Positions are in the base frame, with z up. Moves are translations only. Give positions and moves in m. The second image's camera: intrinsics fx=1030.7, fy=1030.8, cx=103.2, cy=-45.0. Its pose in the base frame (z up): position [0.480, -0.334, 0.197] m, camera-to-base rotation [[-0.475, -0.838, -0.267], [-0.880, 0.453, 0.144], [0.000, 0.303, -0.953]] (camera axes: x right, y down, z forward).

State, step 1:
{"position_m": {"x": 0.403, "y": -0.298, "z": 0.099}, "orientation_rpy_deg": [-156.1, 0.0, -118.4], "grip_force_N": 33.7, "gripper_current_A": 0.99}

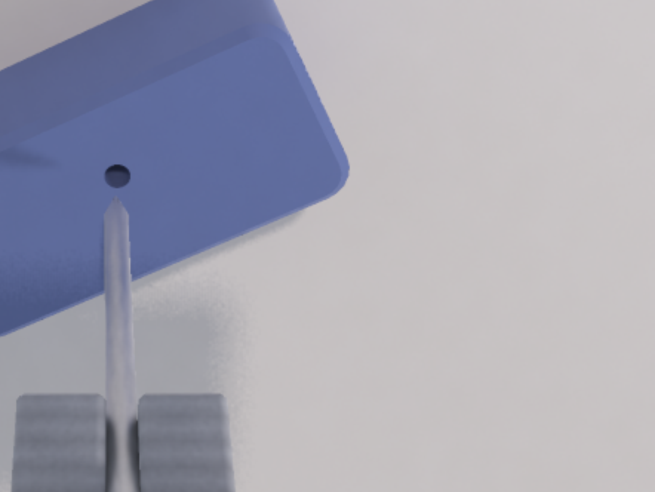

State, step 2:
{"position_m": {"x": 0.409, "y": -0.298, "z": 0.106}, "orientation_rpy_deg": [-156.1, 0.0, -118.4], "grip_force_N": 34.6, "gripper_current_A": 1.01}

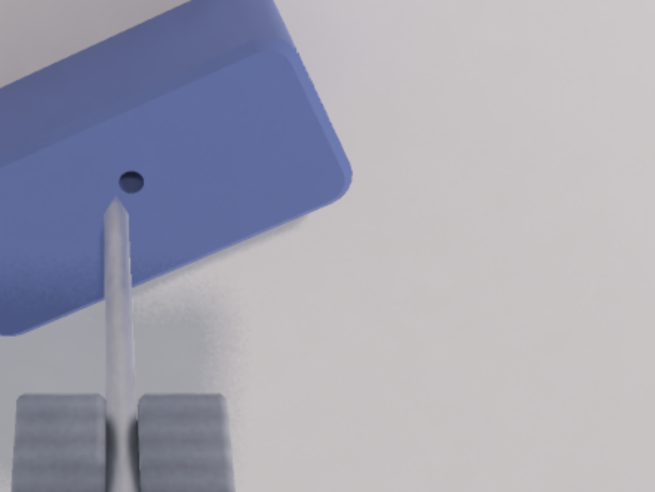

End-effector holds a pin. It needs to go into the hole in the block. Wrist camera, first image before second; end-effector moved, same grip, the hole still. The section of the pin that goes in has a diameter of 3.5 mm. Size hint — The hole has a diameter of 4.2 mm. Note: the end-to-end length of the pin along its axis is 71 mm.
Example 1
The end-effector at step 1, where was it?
{"x": 0.403, "y": -0.298, "z": 0.099}
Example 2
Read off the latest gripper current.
1.01 A
